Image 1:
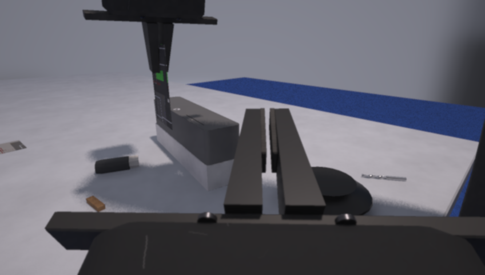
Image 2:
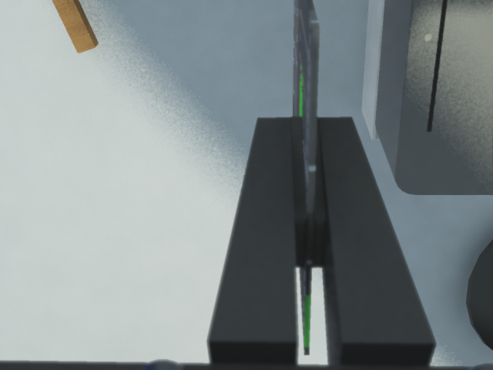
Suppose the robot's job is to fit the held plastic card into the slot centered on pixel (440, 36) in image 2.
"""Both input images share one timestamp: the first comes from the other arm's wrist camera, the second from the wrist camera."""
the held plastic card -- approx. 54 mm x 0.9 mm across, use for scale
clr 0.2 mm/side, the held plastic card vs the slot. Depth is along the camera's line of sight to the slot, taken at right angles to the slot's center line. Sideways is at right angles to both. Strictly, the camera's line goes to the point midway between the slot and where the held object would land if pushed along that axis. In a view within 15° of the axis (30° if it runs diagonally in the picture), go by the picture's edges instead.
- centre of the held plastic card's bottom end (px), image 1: (164, 123)
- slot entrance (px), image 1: (194, 119)
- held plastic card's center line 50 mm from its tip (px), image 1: (159, 79)
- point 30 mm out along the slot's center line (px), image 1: (193, 95)
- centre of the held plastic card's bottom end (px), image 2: (295, 52)
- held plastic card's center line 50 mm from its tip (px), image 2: (301, 122)
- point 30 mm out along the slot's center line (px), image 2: (472, 70)
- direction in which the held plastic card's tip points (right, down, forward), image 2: [0.04, -0.46, 0.89]
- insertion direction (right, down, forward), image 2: [0.04, -0.46, 0.89]
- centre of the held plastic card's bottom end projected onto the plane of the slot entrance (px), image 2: (294, 51)
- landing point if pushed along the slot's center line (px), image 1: (164, 125)
